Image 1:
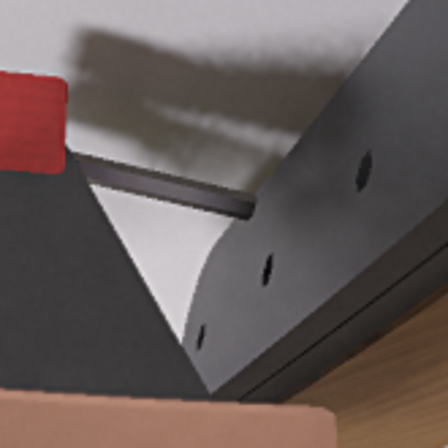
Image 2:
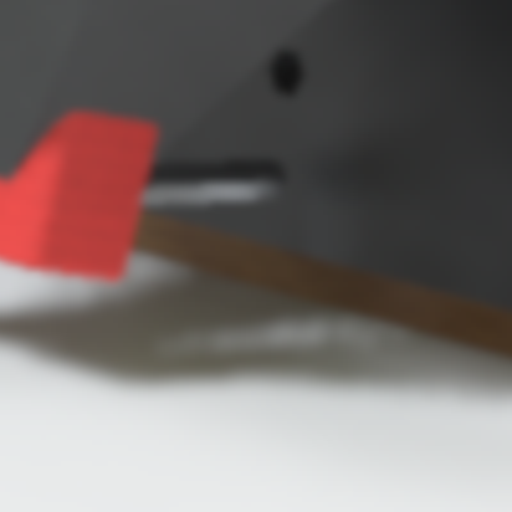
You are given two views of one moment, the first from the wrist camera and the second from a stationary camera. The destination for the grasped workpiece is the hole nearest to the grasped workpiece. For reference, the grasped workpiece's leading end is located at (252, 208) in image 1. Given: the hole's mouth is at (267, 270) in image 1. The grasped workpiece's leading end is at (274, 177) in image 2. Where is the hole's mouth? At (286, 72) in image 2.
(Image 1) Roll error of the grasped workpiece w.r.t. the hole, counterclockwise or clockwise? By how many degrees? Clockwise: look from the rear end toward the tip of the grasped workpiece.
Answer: Hard to tell from this view: somewhere between 14° clockwise and 23° counterclockwise. A closer look or another angle would help.
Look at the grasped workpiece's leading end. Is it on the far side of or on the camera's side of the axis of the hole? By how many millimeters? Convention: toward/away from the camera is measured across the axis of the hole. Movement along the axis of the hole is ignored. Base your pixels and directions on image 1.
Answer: 4.8 mm to the far side
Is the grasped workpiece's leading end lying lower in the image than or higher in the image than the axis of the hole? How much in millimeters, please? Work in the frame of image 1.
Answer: 6.2 mm higher
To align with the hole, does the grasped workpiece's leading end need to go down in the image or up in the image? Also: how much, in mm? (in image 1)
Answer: 6.2 mm down
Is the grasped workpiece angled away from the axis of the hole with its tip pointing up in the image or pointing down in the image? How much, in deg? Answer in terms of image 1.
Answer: 0°
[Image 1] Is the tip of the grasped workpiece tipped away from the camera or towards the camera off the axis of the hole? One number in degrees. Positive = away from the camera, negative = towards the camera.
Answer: 0
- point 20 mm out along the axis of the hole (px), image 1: (84, 227)
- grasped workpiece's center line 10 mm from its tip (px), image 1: (165, 187)
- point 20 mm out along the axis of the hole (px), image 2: (73, 77)
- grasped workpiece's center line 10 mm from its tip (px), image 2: (170, 182)
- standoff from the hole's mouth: 2.1 mm
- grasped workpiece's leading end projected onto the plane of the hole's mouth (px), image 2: (295, 176)
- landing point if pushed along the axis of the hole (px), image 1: (270, 212)
